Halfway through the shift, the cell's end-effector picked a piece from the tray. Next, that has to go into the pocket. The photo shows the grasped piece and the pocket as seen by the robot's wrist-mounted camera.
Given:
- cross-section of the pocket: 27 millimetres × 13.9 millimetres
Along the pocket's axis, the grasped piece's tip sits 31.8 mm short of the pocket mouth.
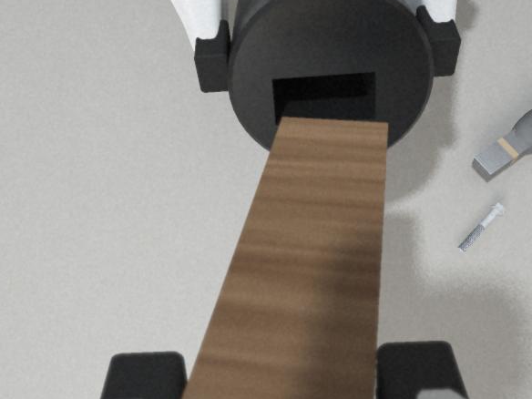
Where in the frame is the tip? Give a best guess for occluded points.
[334, 136]

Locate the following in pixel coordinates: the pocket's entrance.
[324, 99]

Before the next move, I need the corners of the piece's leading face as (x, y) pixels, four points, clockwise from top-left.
[286, 118], [384, 123], [383, 154], [287, 148]

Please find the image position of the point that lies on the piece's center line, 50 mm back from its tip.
[298, 323]

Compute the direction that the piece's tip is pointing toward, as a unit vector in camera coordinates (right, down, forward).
[0.20, -0.45, 0.87]

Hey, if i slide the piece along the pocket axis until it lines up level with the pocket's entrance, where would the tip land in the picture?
[322, 73]

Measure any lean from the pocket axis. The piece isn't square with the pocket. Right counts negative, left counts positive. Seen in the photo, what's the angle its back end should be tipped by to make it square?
-12°

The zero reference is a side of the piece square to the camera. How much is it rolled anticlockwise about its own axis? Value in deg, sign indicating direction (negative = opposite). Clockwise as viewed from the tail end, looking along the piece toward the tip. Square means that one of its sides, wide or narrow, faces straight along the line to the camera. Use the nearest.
10

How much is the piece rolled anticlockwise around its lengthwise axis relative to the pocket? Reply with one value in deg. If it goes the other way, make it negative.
-1

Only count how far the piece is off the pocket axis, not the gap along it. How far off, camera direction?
8 mm too close to the camera.

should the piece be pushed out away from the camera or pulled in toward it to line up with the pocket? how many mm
pushed out away from the camera, 8 mm
